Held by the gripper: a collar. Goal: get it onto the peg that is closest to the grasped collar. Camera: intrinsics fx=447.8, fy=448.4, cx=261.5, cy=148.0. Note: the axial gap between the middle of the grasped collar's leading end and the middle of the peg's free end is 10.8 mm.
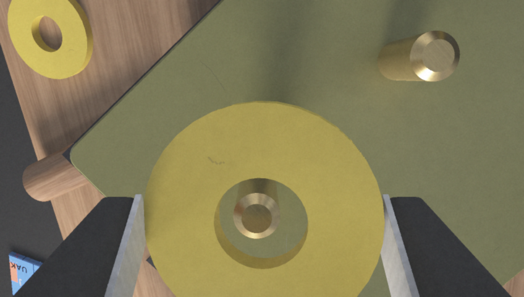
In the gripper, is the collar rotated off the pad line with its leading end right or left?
Right
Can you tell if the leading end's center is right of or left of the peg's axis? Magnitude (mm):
Right, 1 mm
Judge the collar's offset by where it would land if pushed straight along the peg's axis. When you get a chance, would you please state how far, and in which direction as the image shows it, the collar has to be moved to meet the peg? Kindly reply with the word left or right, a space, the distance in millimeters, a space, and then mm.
left 1 mm
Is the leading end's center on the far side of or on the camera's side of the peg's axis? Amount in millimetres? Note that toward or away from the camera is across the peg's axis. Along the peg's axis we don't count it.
Camera's side, 4 mm
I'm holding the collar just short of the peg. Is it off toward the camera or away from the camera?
It's off toward the camera.
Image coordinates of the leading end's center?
(263, 215)
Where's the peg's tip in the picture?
(256, 218)
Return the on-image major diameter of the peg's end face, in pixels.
30 px
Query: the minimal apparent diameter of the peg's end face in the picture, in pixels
29 px
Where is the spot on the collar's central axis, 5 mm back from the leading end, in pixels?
(260, 223)
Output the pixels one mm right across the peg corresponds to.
4.4
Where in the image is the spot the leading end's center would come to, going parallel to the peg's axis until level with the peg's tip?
(263, 201)
